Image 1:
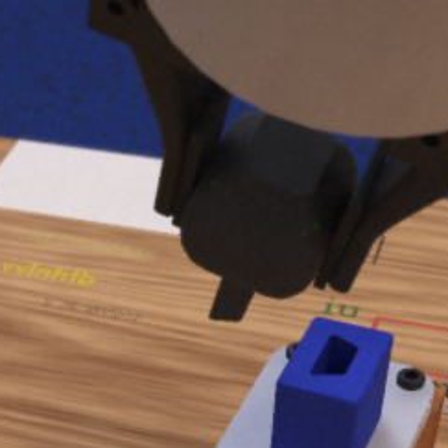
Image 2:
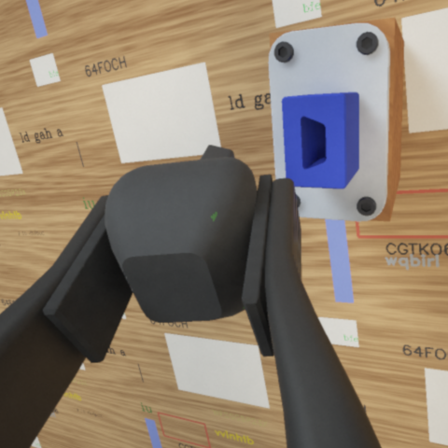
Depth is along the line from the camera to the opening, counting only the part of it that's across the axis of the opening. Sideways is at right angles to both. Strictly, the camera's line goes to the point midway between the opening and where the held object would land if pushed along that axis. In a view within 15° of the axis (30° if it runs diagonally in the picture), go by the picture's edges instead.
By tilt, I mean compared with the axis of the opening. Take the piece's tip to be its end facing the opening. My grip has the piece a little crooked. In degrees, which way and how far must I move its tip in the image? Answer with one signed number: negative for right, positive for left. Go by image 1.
-11°
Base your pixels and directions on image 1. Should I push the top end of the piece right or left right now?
Left
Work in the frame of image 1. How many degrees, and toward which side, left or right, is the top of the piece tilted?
11 degrees, right
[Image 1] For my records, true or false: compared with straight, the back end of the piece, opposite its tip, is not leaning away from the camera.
True
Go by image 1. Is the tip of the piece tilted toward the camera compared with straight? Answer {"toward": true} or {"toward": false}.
{"toward": false}
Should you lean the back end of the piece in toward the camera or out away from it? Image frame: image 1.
away
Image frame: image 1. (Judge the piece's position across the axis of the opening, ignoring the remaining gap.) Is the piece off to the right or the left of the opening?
It's off to the left.
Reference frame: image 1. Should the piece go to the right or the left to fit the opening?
It should go to the right.
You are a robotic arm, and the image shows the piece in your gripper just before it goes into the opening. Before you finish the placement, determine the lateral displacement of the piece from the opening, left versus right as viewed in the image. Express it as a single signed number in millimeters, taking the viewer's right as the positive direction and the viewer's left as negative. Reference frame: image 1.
-19.6 mm
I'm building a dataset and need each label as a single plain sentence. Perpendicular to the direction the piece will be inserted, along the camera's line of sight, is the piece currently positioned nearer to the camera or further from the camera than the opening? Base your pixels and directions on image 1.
It is positioned further from the camera.
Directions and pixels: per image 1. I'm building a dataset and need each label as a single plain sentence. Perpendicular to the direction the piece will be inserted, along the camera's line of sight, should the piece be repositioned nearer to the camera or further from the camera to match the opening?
It should be repositioned nearer to the camera.
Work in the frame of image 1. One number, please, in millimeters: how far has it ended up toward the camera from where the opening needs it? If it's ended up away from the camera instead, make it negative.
-1.5 mm
